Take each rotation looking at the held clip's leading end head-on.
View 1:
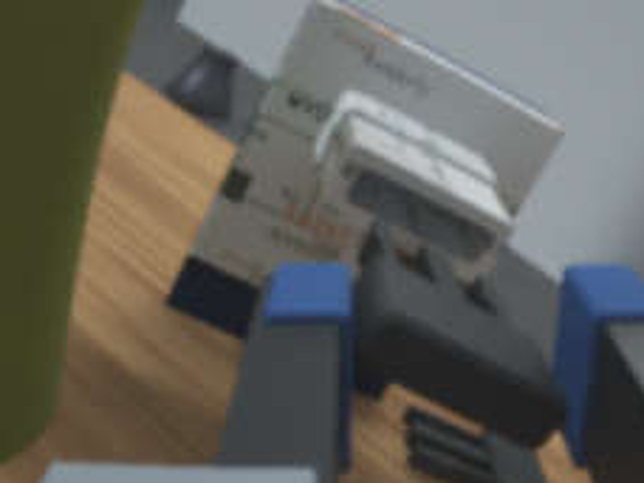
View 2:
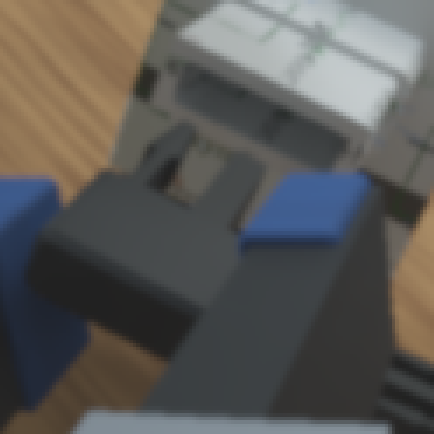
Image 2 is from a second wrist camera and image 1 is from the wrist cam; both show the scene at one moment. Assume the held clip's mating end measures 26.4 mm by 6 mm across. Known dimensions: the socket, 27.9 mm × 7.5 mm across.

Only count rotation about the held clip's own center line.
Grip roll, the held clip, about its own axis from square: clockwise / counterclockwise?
Counterclockwise
